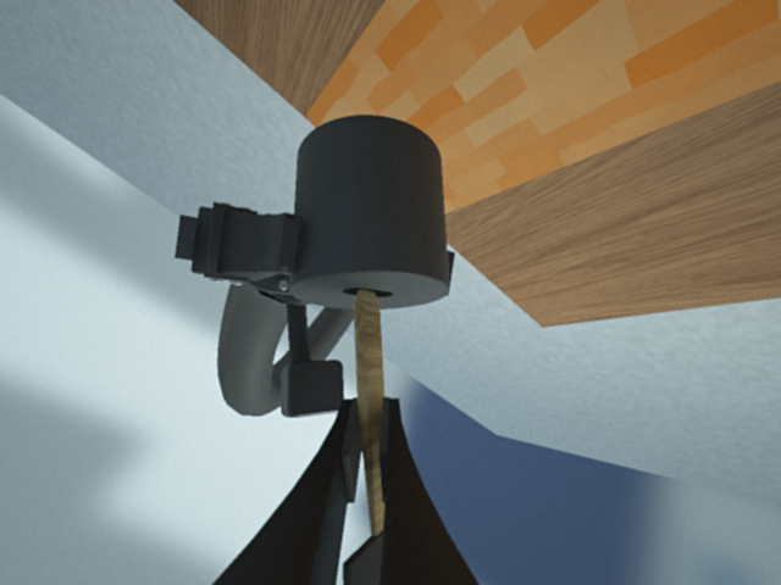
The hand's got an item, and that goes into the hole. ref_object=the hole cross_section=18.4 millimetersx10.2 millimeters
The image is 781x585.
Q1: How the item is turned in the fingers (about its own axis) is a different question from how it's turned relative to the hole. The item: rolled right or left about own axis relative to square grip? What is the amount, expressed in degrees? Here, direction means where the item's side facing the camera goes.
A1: 26° left
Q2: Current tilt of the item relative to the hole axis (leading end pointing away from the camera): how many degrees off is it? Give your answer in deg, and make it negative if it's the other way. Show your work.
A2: If it were straight, the item would be seen about 76° from end-on
It's seen about 78° from end-on
Its back end leans 78 - 76 = 2° away from the camera, so its leading end points towards the camera
=> -2
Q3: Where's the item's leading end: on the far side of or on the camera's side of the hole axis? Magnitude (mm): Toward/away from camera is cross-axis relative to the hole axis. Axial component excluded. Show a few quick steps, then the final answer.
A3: Leading end at (366, 291), hole at (368, 293)
Gap along the axis ≈ 0.3 mm
Pushed straight in, it lands at (366, 290)
Its miss has a component of 2.2 px towards the camera
Scale that way ≈ 0.71 px/mm
Offset = 2.2 / 0.71 = 3.1 mm
=> 3.1 mm to the camera's side
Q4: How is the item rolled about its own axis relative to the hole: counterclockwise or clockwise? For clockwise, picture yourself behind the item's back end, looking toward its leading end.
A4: Clockwise
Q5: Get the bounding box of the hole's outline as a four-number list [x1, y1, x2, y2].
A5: [342, 287, 393, 297]
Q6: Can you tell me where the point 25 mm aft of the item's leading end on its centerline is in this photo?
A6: (370, 368)
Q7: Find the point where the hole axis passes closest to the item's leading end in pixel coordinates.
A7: (368, 294)
